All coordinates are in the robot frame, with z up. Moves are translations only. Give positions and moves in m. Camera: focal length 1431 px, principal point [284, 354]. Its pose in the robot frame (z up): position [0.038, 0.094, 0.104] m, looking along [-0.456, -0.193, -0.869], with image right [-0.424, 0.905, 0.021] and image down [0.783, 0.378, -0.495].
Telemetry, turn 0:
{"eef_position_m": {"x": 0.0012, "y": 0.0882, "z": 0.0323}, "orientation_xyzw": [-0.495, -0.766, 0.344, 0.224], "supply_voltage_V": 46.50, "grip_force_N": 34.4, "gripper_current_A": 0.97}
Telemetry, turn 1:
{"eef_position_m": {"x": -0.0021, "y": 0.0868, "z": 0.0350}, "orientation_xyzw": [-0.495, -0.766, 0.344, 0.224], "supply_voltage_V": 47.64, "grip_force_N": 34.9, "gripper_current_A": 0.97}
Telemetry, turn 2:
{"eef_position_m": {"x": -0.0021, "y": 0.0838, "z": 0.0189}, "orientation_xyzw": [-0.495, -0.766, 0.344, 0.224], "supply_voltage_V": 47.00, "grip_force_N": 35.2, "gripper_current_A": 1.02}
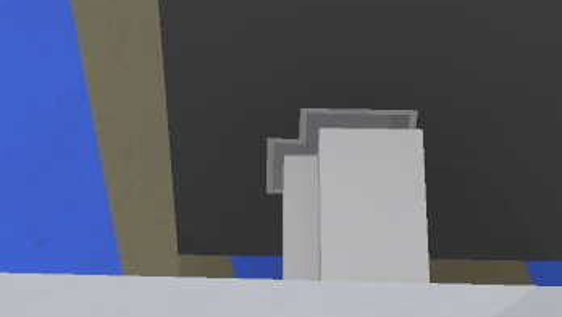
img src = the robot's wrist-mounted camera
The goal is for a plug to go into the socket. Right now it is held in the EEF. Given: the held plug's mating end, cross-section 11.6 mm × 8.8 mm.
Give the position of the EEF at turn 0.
{"x": 0.0012, "y": 0.0882, "z": 0.0323}
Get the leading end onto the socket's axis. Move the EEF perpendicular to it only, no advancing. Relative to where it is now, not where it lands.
{"x": 0.0002, "y": -0.0004, "z": -0.0038}
